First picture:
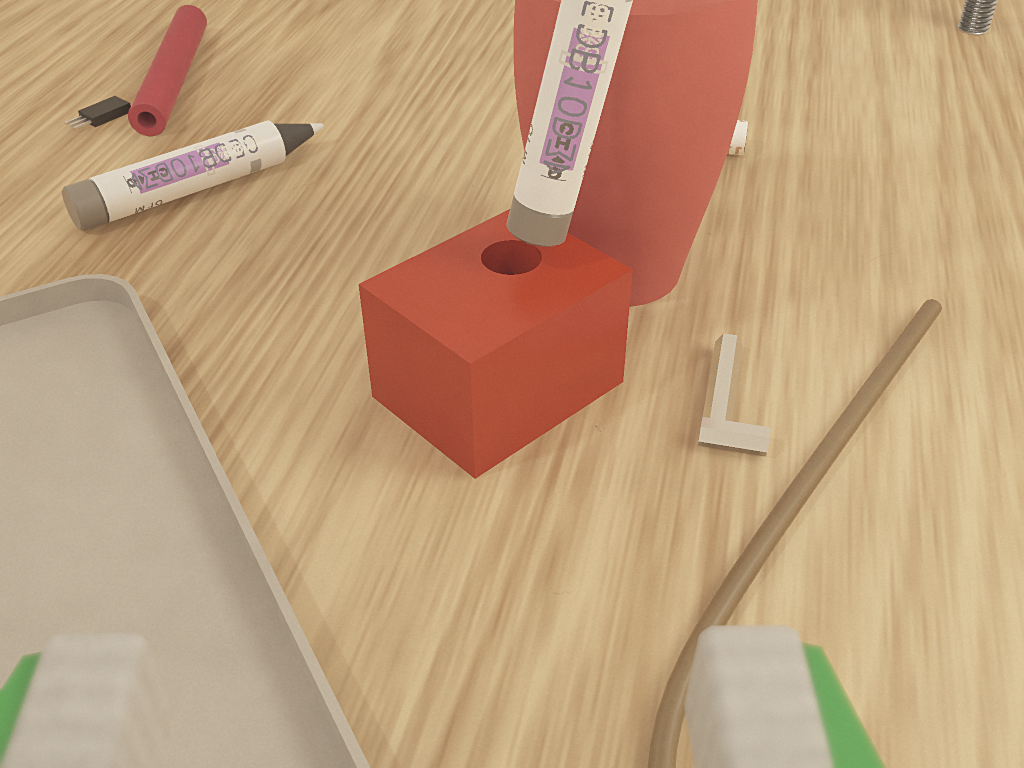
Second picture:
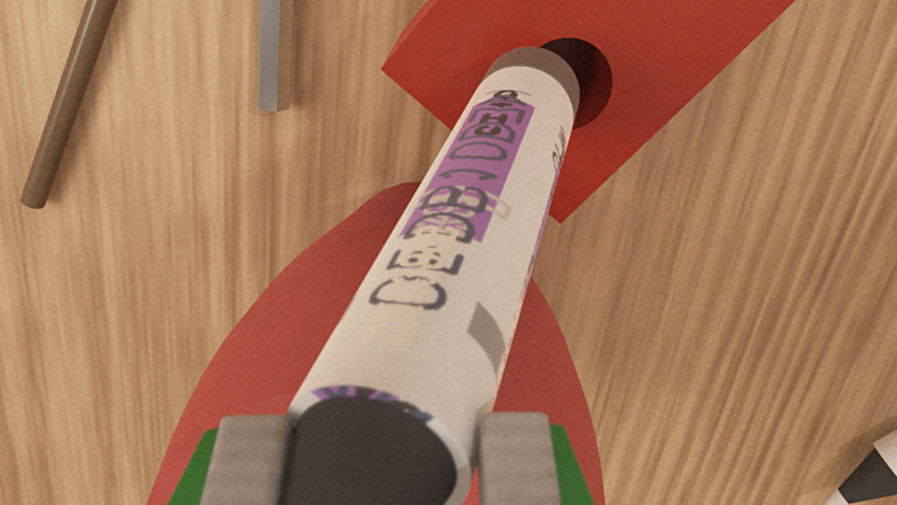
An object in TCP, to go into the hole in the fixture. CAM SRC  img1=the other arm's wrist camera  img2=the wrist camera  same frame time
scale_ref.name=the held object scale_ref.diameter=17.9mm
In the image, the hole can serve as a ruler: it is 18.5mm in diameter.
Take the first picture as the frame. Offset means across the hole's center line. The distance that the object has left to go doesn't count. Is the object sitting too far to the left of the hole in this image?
No

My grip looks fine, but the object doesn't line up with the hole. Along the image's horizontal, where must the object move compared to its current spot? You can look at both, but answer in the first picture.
To the left of it.

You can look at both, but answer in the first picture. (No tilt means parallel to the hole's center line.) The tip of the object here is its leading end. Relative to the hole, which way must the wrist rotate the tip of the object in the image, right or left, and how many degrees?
Right, 13.1 degrees

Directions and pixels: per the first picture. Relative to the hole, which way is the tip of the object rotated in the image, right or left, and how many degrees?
Left, 13.1 degrees

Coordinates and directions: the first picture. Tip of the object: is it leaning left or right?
Left.

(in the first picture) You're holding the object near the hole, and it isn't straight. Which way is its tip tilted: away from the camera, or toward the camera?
toward

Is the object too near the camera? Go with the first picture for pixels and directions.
Yes
